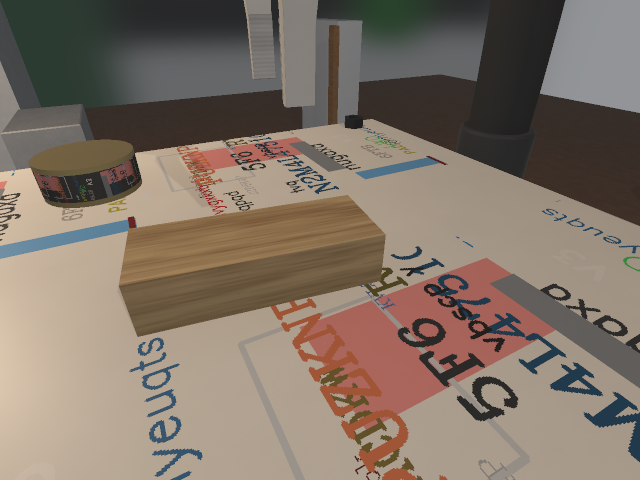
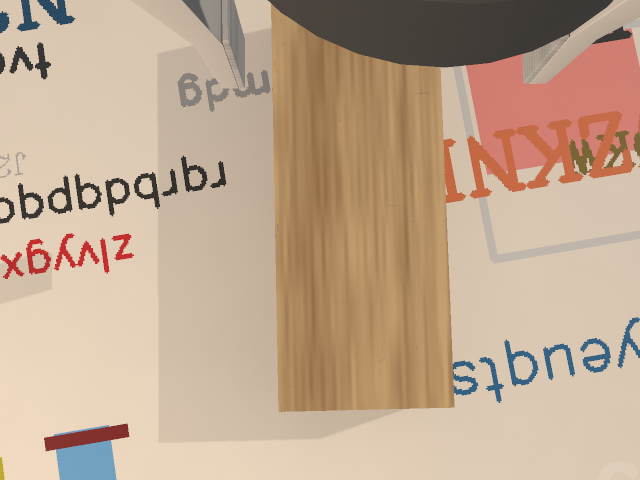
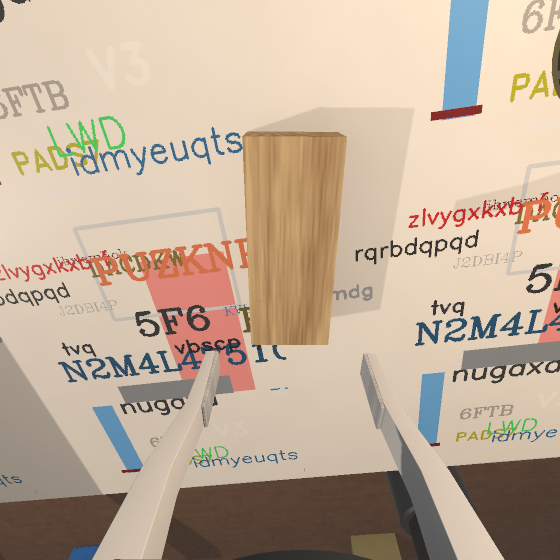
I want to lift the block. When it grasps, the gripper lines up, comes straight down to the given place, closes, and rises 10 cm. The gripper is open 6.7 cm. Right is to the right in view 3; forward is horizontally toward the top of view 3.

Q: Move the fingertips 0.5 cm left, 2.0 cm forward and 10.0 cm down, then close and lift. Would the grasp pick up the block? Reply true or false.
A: false
